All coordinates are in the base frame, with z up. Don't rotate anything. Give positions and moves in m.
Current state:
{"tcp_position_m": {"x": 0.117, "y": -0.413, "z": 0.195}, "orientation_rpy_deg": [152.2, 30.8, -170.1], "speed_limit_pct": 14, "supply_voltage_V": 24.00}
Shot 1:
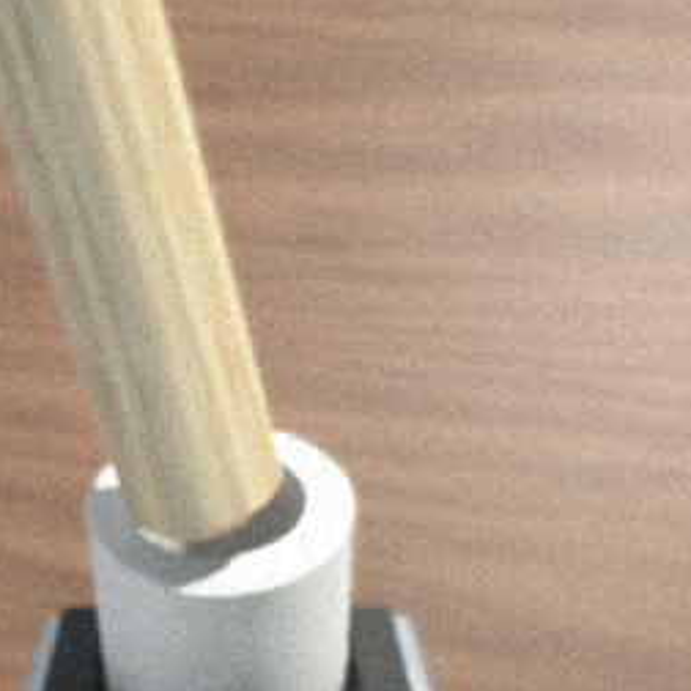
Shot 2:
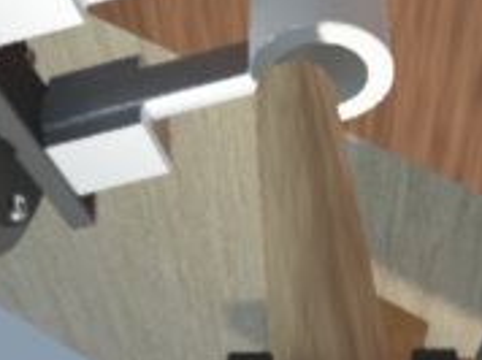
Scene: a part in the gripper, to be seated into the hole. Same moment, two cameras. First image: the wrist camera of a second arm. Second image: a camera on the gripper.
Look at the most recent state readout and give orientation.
[152.2, 30.8, -170.1]
